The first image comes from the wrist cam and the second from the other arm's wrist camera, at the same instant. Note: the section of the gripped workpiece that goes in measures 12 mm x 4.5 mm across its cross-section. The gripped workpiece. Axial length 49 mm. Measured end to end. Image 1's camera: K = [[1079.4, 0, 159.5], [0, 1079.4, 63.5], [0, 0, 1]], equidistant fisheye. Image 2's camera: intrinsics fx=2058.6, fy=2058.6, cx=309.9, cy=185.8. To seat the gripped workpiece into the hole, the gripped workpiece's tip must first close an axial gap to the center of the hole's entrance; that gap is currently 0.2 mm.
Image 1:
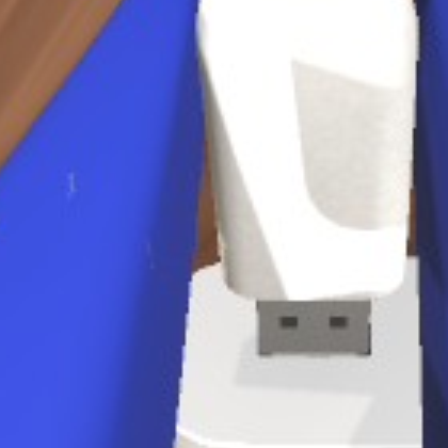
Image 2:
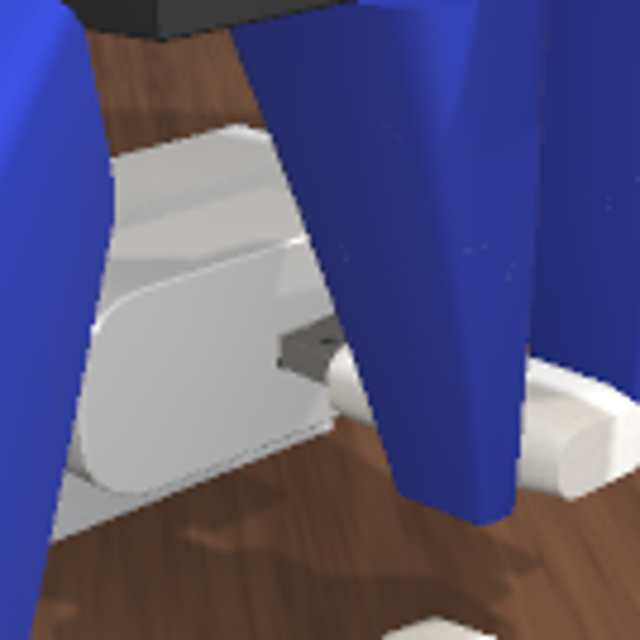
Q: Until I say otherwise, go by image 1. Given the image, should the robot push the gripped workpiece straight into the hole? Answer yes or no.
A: Yes. It's lined up and straight, so push it straight in.
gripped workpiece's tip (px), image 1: (314, 338)
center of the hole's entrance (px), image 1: (314, 339)
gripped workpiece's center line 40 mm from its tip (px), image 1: (307, 50)
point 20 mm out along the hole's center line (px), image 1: (312, 214)
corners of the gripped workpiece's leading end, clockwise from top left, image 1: (261, 322), (368, 322), (368, 354), (259, 354)
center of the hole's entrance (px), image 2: (313, 339)
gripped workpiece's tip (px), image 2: (314, 339)
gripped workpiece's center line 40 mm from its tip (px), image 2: (545, 429)
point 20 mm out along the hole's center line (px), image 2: (422, 381)
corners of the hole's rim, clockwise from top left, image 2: (276, 333), (348, 308), (348, 344), (277, 370)
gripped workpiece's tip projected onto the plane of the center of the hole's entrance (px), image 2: (313, 339)
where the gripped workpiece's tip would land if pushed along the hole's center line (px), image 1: (314, 339)
